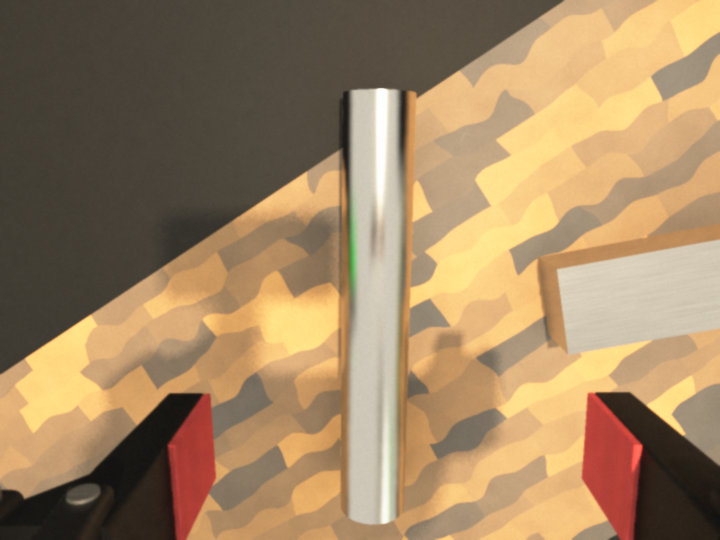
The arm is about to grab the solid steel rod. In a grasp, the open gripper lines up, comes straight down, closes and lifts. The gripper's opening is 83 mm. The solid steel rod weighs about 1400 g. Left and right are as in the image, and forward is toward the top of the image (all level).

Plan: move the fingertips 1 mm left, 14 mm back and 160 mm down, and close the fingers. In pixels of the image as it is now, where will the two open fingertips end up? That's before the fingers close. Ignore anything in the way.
[298, 308] and [465, 307]

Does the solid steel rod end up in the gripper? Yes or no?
Yes

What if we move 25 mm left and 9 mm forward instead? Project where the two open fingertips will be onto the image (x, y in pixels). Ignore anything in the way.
[99, 398] and [471, 398]

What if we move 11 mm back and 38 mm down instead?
[250, 409] and [534, 409]

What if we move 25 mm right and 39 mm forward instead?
[320, 267] and [718, 264]

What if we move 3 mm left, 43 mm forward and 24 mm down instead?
[218, 231] and [550, 228]

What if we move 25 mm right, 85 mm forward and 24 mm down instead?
[330, 55] and [685, 49]

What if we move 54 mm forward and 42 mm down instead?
[244, 185] and [544, 181]

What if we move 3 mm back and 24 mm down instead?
[238, 404] and [550, 404]
